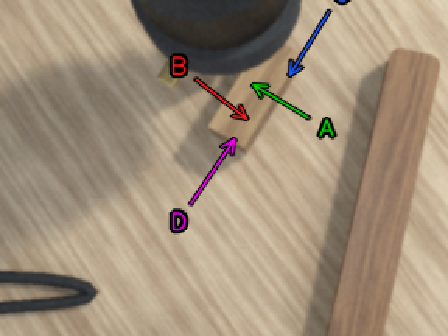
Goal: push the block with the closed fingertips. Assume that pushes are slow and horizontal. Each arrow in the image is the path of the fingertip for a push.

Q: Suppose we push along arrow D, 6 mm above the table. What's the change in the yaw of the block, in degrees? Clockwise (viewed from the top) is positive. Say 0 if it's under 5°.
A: 0
